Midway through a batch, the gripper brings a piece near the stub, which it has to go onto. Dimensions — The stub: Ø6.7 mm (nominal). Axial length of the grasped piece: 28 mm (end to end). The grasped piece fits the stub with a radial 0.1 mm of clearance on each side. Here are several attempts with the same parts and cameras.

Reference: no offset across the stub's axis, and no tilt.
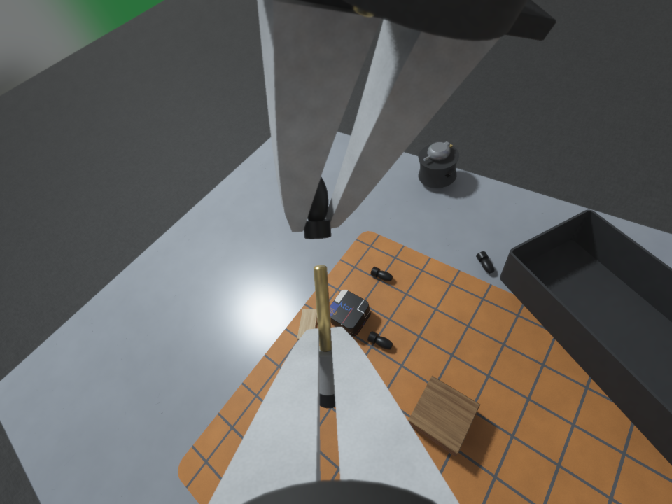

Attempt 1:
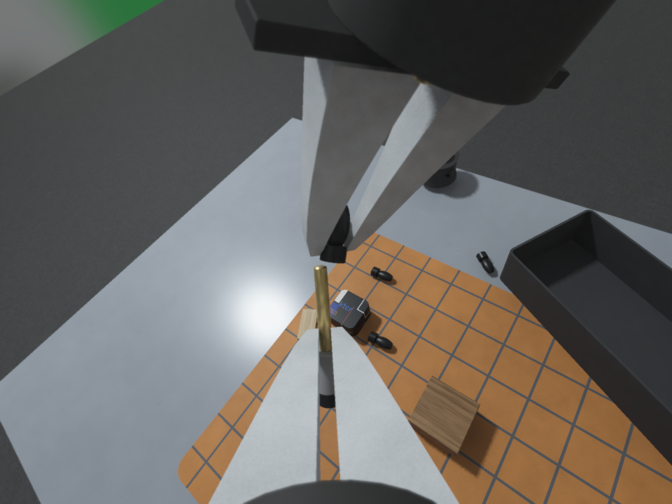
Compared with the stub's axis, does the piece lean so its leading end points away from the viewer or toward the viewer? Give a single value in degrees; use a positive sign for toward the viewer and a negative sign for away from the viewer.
4
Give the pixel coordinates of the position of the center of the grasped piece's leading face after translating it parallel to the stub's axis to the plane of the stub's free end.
[332, 264]
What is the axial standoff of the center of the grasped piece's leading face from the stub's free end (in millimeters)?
1.4 mm

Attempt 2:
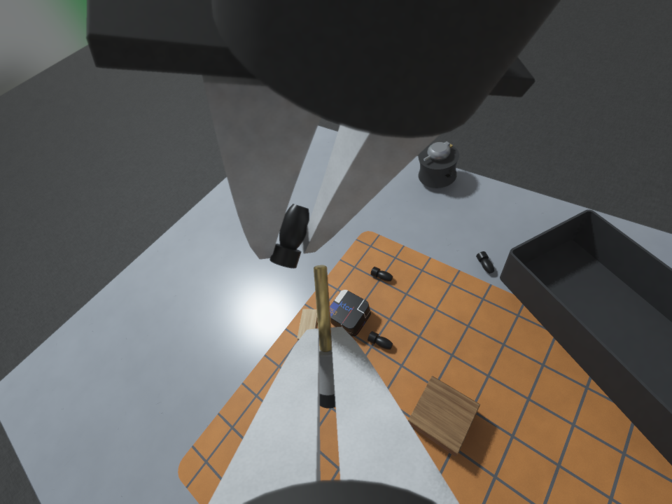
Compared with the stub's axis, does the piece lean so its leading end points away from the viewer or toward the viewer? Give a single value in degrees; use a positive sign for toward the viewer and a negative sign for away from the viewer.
3
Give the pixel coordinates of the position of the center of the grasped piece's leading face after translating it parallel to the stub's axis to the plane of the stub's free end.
[283, 271]
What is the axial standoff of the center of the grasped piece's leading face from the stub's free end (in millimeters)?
3.4 mm

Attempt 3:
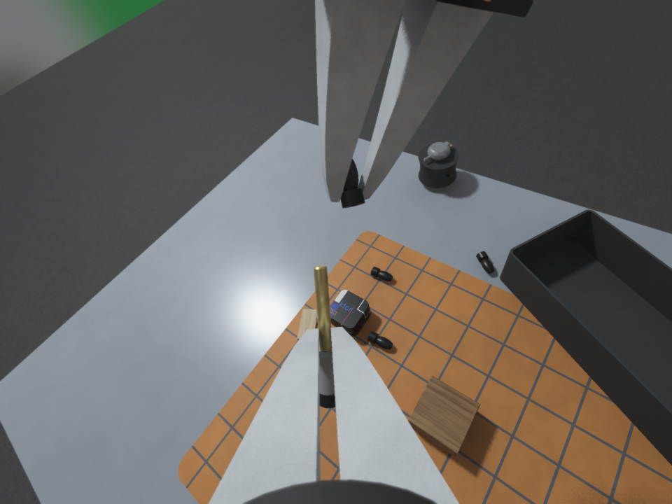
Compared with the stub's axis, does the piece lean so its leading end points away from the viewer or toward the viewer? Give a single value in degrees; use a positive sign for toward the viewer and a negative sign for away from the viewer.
6
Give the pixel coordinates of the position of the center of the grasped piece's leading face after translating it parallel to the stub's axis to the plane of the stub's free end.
[356, 253]
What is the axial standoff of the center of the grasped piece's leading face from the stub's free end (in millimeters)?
27.2 mm

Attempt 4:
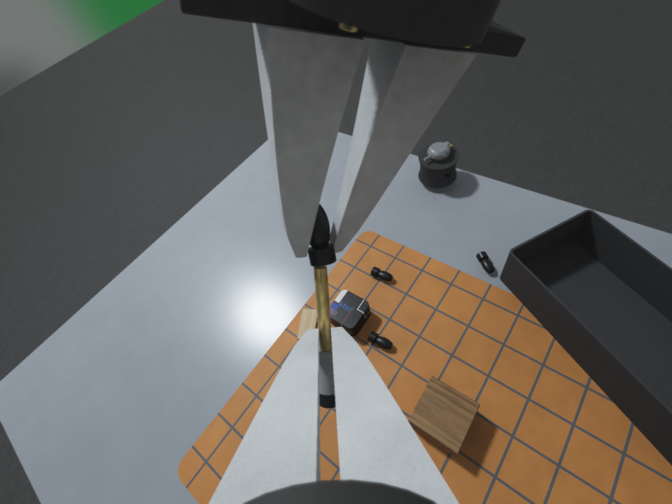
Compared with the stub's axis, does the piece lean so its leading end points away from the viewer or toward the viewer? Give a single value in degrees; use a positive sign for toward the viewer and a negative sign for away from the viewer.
-2
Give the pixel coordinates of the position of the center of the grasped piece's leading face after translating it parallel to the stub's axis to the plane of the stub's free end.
[323, 265]
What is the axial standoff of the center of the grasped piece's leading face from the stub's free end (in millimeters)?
1.4 mm

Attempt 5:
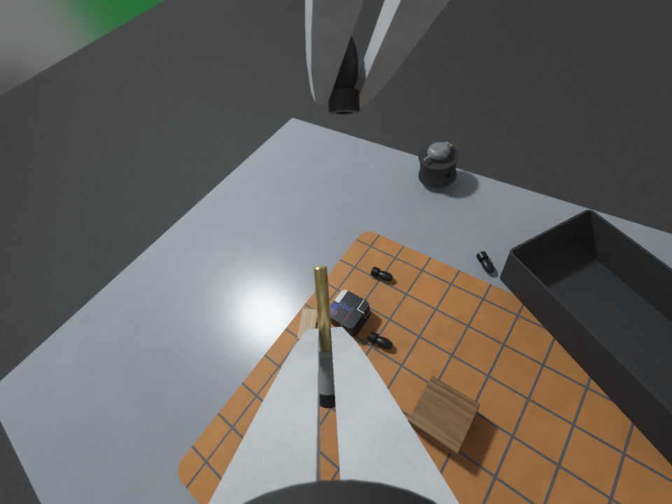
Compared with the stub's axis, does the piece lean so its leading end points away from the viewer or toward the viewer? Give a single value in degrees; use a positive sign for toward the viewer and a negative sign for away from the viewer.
-5
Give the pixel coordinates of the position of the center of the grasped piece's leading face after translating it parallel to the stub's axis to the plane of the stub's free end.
[353, 269]
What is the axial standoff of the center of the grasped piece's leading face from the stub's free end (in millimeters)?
67.3 mm

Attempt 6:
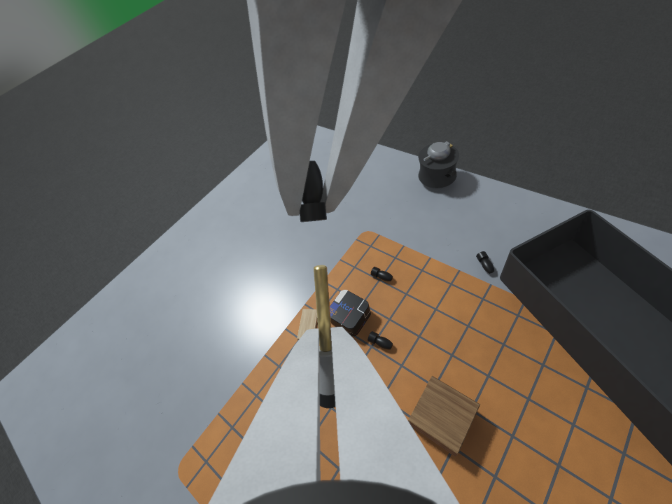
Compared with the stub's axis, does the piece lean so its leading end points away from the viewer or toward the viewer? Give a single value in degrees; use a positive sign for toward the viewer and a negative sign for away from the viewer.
5
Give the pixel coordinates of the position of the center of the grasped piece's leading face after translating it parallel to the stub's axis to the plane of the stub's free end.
[317, 265]
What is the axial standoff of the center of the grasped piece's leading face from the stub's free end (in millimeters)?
22.0 mm

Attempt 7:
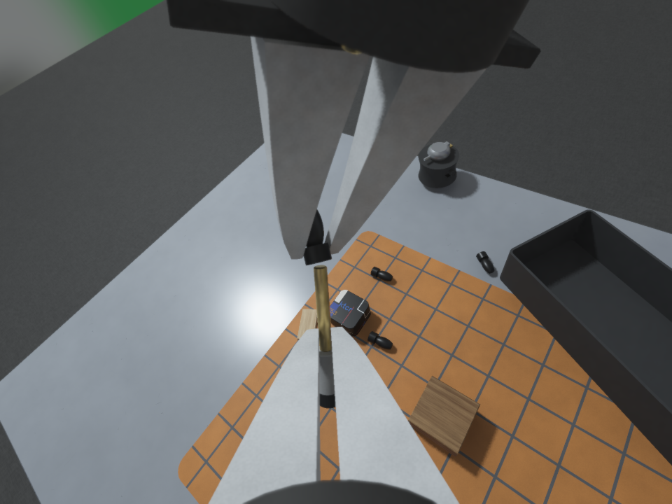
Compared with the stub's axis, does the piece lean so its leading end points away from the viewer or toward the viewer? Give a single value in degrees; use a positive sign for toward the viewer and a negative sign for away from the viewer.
10
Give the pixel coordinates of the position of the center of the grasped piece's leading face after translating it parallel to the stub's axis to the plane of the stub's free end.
[319, 267]
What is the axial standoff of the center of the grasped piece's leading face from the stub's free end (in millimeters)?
2.5 mm
